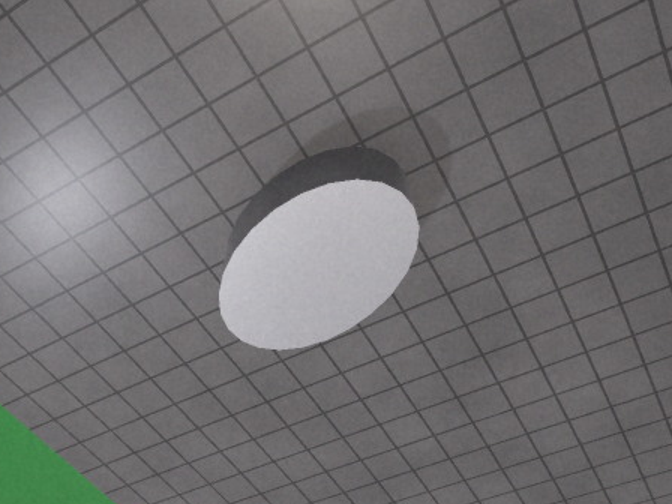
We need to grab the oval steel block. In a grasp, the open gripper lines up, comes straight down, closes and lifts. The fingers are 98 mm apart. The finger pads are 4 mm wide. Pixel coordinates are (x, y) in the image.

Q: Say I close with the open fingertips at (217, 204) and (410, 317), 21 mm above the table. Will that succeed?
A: Yes.
